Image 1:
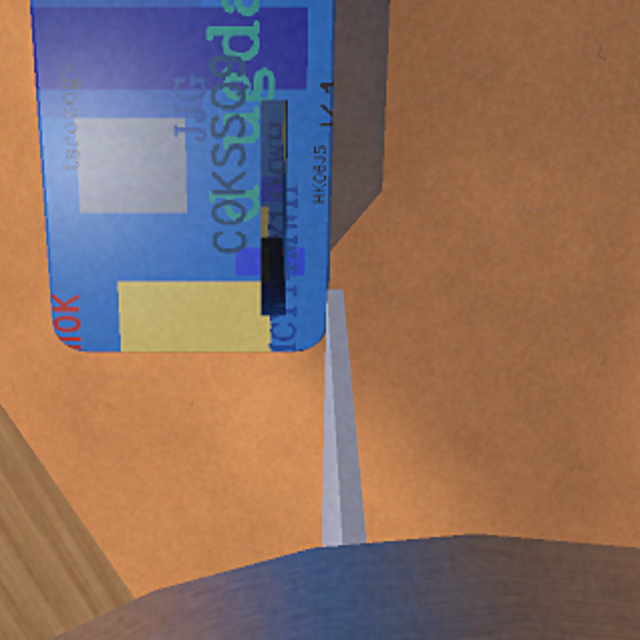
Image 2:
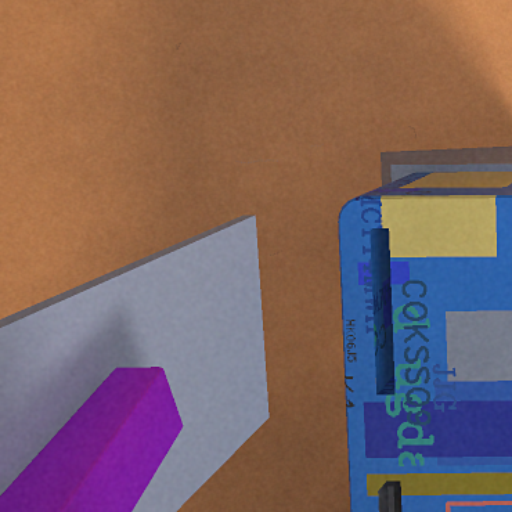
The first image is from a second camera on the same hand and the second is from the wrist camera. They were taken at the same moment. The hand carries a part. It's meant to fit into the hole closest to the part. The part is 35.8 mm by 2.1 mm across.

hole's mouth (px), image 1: (273, 211)
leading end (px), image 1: (332, 412)
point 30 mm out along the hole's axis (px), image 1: (276, 300)
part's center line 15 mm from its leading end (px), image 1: (336, 480)
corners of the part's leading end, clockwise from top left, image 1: (326, 289), (343, 289), (337, 526), (321, 526)
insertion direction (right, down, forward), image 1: [0.00, -0.34, 0.94]
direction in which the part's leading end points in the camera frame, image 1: [0.03, -0.31, 0.95]
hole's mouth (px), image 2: (382, 312)
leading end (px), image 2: (256, 317)
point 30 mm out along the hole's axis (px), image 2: (325, 362)
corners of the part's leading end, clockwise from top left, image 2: (243, 215), (256, 214), (269, 416), (257, 417)
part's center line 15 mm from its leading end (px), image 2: (209, 351)
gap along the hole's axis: 39.5 mm
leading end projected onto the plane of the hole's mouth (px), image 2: (347, 261)
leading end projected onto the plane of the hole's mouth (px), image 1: (317, 276)

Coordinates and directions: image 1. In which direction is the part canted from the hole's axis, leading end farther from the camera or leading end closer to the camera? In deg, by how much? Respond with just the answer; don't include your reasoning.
2° farther

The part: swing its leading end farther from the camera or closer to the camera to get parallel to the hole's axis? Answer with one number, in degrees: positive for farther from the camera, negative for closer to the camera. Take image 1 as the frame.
-2

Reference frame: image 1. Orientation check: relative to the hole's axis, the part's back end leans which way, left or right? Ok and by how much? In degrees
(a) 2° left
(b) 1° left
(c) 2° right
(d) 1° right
a

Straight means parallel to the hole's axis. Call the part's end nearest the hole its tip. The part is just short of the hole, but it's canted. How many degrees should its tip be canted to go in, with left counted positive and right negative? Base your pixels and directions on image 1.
+2°

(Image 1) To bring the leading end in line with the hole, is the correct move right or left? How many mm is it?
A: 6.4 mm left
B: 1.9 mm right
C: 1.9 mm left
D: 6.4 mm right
A

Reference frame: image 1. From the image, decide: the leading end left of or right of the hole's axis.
right

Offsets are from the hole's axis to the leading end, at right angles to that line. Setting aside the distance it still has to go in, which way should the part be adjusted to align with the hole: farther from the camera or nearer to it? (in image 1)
Nearer

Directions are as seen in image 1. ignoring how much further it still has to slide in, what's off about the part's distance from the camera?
it's too far

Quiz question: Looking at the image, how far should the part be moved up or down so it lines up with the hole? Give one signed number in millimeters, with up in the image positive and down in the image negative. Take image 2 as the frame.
-11.6 mm
